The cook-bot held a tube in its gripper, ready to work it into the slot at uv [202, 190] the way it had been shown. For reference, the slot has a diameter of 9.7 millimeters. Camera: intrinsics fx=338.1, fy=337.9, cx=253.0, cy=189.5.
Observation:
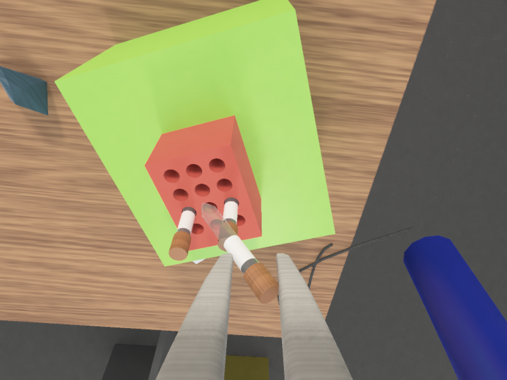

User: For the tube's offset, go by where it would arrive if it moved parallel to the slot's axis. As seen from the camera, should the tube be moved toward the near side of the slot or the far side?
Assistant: far
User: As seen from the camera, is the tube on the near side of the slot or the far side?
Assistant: near
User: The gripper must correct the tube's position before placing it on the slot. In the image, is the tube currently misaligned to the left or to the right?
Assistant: To the right
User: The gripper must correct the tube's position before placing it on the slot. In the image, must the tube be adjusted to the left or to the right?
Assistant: To the left
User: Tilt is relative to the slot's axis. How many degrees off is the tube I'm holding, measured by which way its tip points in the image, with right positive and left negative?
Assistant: -31°
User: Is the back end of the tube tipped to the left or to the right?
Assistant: right
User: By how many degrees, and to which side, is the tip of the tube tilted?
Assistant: 31° to the left
